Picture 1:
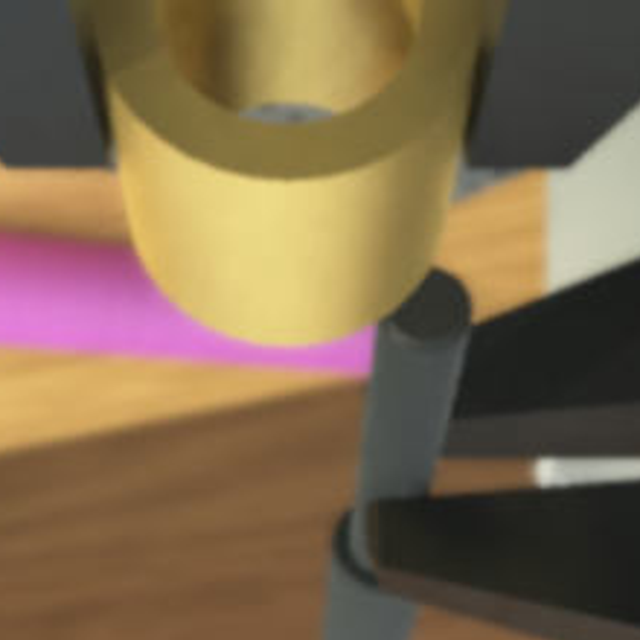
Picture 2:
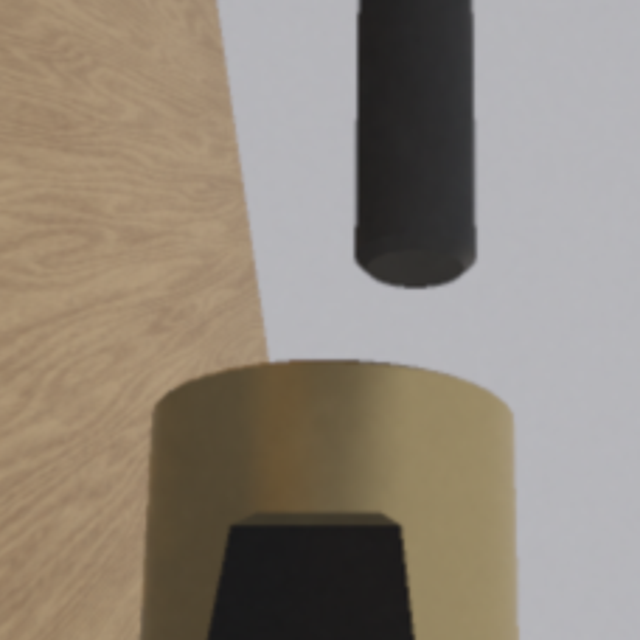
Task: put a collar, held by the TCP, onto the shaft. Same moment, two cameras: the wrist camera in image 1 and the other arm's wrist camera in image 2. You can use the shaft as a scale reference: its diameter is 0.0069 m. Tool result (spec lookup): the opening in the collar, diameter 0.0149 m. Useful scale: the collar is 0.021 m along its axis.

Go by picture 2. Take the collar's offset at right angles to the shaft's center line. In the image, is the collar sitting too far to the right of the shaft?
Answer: No

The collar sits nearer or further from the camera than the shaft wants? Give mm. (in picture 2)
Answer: Further, 10 mm.

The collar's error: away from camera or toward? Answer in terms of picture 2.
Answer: Away from the camera.

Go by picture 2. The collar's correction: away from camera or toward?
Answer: Toward the camera.
